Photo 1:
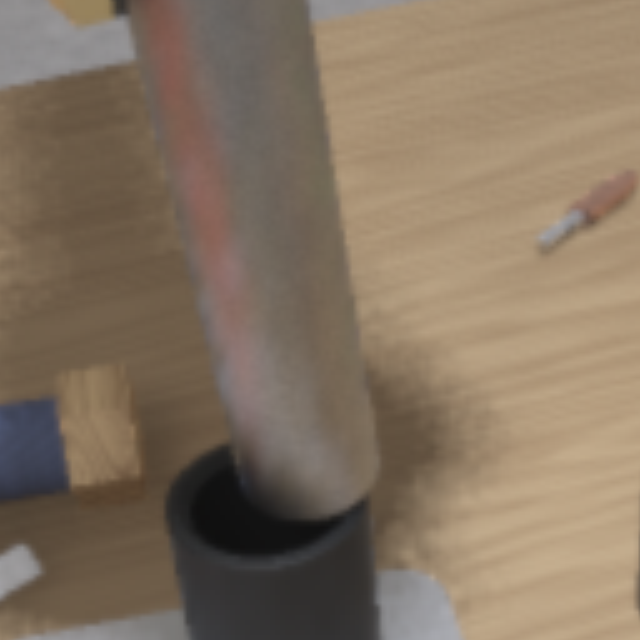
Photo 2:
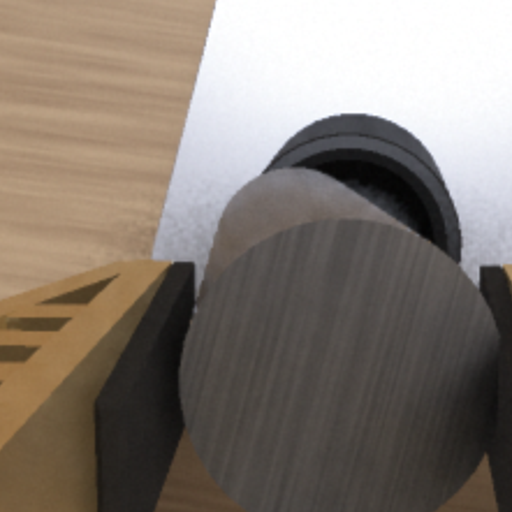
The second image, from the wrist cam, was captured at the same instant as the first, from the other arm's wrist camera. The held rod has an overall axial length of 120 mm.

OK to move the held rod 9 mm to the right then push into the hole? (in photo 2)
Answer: Not yet. Tilt the held rod's back end 5° to the left and 4° toward the bottom of the picture, pivoting on its leading end. Then make that move, and slide it straight in.
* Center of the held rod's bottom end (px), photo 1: [309, 468]
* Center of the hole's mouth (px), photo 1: [266, 495]
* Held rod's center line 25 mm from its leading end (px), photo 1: [288, 364]
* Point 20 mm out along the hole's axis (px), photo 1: [253, 406]
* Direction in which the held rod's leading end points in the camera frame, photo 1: [0.13, 0.71, 0.70]
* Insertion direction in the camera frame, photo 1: [0.08, 0.78, 0.63]
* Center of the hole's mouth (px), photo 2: [348, 246]
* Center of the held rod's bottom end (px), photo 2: [294, 246]
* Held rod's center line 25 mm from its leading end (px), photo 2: [299, 261]
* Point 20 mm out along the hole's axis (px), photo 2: [346, 267]
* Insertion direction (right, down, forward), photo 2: [0.00, -0.15, 0.99]
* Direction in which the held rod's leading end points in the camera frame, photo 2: [-0.09, -0.09, 0.99]
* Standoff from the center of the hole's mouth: 3 mm
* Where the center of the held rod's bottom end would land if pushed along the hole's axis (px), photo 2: [295, 243]
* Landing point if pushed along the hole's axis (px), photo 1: [311, 481]

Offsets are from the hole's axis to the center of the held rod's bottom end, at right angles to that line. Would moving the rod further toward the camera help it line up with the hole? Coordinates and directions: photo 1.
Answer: Yes

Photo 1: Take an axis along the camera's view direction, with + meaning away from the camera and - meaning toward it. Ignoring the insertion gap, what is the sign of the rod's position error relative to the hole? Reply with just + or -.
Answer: +
